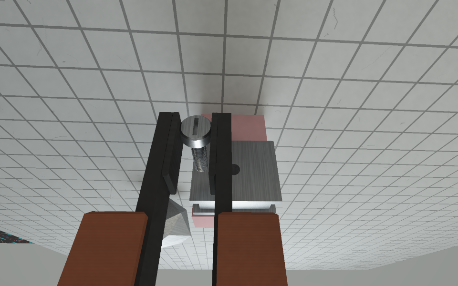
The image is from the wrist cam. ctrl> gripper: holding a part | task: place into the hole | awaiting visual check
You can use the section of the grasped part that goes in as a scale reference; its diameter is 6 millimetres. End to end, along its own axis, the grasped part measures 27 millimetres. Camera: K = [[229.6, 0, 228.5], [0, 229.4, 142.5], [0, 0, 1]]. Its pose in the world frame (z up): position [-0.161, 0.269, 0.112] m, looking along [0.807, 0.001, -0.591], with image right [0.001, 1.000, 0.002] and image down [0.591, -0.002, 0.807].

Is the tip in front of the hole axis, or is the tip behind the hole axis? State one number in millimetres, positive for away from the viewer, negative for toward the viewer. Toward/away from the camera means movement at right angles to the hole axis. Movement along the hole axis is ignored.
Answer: -5.0
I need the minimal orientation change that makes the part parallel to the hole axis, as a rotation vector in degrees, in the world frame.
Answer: [0, 0, 0]
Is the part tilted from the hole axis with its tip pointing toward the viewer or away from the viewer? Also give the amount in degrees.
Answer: 0°
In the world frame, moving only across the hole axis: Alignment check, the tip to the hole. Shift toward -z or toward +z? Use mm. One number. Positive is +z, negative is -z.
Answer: -5.8
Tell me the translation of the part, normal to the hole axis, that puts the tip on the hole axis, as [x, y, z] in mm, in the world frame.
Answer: [0.3, 14.6, -5.8]
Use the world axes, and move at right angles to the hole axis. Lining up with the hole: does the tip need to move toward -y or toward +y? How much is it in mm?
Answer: +y, 14.6 mm
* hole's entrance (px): (233, 169)
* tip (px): (201, 166)
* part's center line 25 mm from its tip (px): (196, 129)
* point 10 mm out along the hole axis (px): (234, 158)
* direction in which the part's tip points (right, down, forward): [-0.02, 0.59, 0.81]
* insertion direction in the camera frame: [-0.02, 0.59, 0.81]
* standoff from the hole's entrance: 12.6 mm
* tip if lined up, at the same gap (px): (234, 155)
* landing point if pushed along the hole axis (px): (203, 179)
